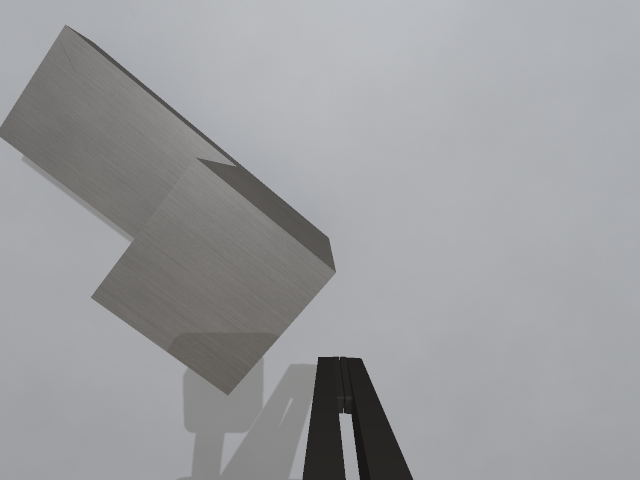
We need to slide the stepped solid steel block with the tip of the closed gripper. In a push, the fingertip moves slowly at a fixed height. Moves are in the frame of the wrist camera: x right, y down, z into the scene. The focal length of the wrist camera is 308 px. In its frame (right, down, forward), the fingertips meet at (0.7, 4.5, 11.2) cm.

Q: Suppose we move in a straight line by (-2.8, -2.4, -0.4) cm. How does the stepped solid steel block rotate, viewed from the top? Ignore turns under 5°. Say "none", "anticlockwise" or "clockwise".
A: none

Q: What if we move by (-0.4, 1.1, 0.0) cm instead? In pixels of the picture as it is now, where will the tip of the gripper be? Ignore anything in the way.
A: (328, 392)

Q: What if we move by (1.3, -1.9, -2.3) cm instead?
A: (388, 330)

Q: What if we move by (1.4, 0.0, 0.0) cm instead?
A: (378, 363)

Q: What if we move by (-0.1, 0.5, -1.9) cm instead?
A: (341, 403)

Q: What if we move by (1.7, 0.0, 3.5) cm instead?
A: (369, 333)
